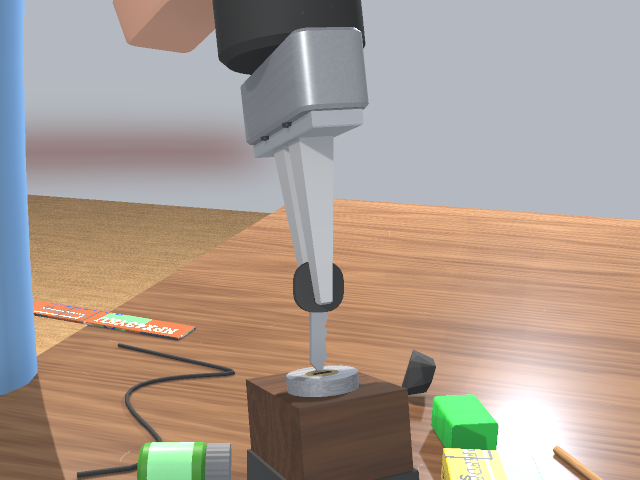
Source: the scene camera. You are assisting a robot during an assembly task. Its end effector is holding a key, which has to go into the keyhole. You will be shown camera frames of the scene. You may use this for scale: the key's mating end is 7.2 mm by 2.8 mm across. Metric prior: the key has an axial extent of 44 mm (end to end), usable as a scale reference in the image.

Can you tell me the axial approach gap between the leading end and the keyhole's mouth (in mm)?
0.2
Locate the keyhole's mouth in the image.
(322, 372)
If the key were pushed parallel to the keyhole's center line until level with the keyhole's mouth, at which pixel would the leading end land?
(319, 370)
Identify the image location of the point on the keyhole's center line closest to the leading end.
(322, 372)
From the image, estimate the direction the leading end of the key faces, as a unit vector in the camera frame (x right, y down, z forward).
[0.01, 1.00, -0.01]
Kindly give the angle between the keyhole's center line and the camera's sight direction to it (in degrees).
78
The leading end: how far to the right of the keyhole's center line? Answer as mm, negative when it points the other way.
-1.0
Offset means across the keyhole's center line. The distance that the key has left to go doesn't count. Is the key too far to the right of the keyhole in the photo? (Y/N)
N
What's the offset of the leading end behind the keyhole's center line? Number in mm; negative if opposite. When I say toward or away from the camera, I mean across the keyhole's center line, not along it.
5.2
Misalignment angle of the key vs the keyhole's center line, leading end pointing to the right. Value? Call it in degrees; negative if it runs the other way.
-4
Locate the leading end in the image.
(319, 369)
